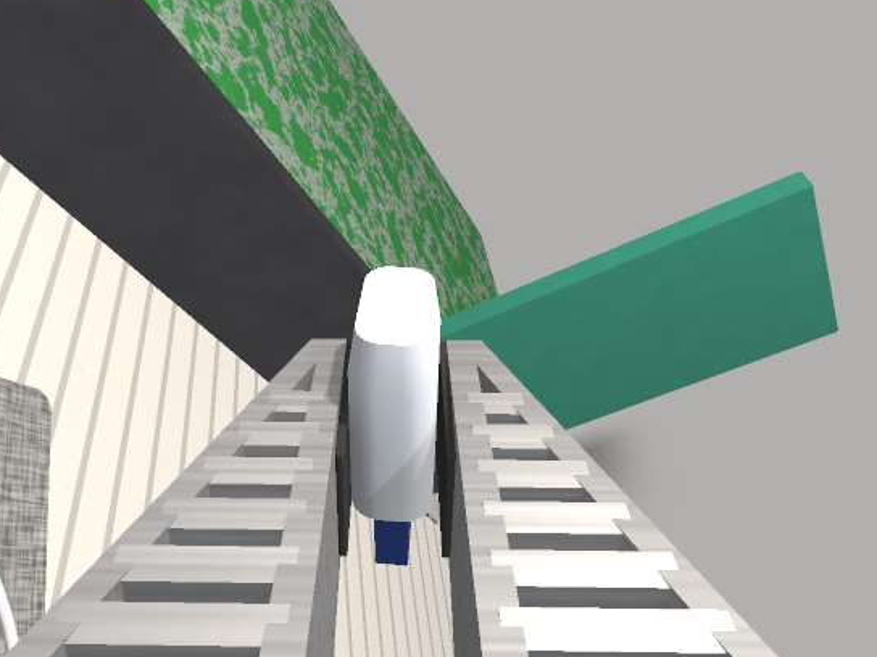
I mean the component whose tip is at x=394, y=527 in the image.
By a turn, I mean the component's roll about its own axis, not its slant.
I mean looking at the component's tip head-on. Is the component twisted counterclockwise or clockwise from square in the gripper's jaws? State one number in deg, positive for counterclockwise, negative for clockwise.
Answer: 5
